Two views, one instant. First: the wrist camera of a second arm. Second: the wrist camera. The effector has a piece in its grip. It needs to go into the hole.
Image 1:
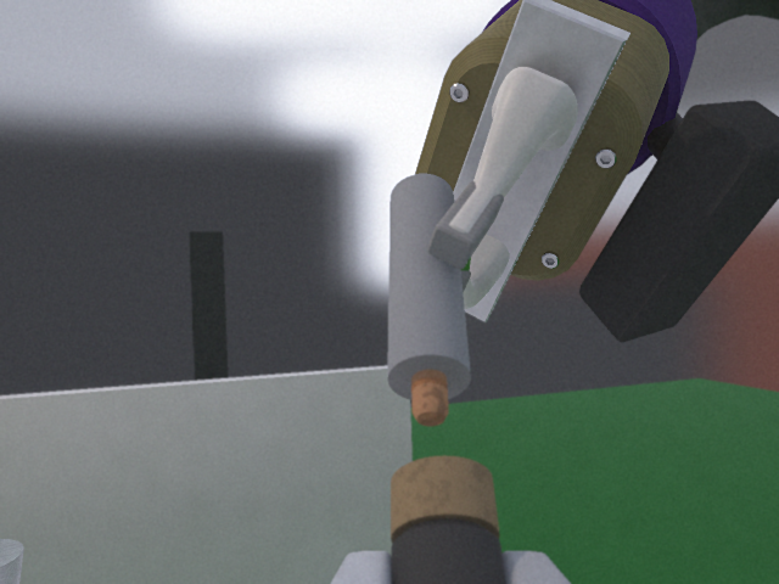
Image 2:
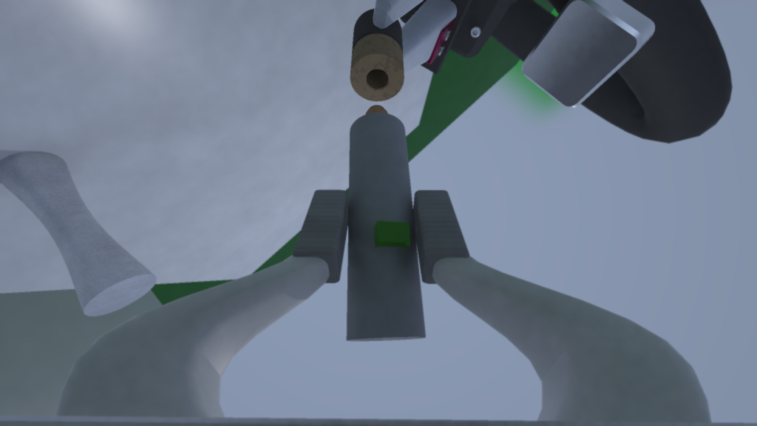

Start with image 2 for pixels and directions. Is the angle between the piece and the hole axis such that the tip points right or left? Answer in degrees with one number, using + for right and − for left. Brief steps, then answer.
Tip at (376, 111)
50 mm back along its center line: (383, 285)
If it were straight, that would be at (374, 285)
The difference has a component of 9.7 px right
At about 4.75 px/mm, that's 9.7 / 4.75 = 2.0 mm
Its rear end leans asin(2.0 / 50) = 2° that way, so its tip points left
So: -2
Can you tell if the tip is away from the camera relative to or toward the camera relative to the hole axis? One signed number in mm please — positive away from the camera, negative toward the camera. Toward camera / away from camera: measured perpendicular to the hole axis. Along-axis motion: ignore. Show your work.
Image 2: tip at (376, 111), hole at (377, 79)
Image 1: tip at (430, 419), hole at (441, 482)
Let g be the gap along the axis, d the offset away from image 2's camera, and s the offset to the right in image 2
s ≈ 0.0 mm
In image 2 it looks 8.3 mm out along the axis: 0.61 g + 0.79 d = 8.3
In image 1 it looks 10.7 mm out along the axis: 0.88 g + 0.13 d + 0.45 s = 10.7
Solving: g = 12.0 mm, d = 1.3 mm
So: 1.3
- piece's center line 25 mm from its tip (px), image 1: (426, 311)
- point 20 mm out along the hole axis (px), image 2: (376, 129)
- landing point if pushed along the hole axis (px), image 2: (376, 83)
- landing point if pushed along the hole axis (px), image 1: (434, 481)
